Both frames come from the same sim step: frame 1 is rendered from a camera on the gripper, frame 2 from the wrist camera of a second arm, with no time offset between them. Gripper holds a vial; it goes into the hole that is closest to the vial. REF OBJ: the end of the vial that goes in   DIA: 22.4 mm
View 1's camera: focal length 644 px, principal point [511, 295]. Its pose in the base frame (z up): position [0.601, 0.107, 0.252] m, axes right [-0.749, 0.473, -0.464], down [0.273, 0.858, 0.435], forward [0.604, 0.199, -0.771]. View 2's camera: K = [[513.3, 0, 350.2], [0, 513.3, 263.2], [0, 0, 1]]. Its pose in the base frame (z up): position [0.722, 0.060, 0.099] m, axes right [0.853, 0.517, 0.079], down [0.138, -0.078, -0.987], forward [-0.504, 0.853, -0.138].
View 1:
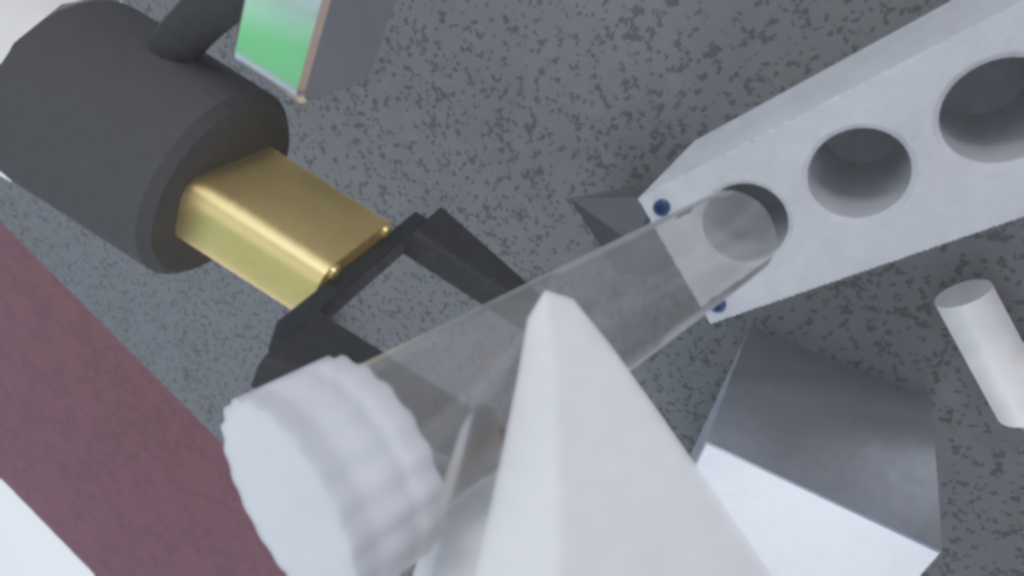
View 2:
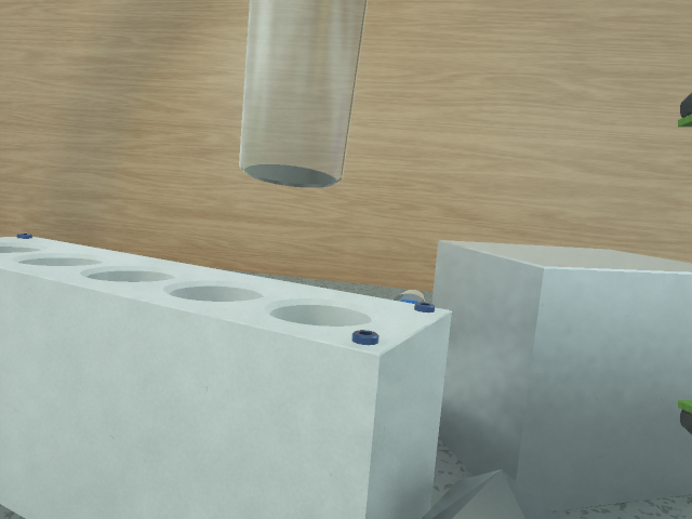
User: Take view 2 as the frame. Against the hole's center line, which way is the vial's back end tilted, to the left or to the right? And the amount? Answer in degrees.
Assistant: Right, 3°
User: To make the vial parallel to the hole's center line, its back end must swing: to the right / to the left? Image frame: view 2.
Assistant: Left
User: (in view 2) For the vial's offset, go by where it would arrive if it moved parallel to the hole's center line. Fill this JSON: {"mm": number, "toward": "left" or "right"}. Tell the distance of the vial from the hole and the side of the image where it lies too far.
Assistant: {"mm": 9, "toward": "left"}
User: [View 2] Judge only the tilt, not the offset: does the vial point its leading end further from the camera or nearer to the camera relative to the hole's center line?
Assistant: Further
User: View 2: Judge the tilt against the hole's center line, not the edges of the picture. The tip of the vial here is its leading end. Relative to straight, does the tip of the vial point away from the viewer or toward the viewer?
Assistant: away
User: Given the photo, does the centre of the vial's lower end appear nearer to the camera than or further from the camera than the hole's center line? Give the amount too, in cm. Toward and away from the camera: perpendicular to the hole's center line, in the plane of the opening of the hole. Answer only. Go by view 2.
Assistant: Nearer, 0.2 cm
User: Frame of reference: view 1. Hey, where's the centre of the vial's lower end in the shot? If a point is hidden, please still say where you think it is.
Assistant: [731, 235]
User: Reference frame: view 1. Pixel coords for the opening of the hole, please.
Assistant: [743, 225]
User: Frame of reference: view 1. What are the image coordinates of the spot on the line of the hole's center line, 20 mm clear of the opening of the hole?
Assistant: [728, 251]
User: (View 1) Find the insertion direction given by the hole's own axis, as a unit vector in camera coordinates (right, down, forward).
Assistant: [0.46, -0.44, 0.77]
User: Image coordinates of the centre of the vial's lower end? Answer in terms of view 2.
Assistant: [291, 175]
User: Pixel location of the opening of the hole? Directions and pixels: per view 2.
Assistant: [321, 311]
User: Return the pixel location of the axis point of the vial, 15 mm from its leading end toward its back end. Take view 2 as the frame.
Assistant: [298, 103]
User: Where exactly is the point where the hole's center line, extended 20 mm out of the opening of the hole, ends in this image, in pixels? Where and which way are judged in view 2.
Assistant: [327, 224]
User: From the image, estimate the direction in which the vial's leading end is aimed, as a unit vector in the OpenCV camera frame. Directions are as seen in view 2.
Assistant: [-0.14, 0.92, 0.37]
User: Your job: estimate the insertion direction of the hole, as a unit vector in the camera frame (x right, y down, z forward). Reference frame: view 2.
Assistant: [-0.08, 0.99, 0.14]
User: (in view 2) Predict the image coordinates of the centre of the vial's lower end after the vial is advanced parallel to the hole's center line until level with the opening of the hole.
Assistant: [282, 311]
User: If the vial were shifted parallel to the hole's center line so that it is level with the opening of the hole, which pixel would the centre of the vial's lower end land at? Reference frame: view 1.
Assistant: [753, 195]
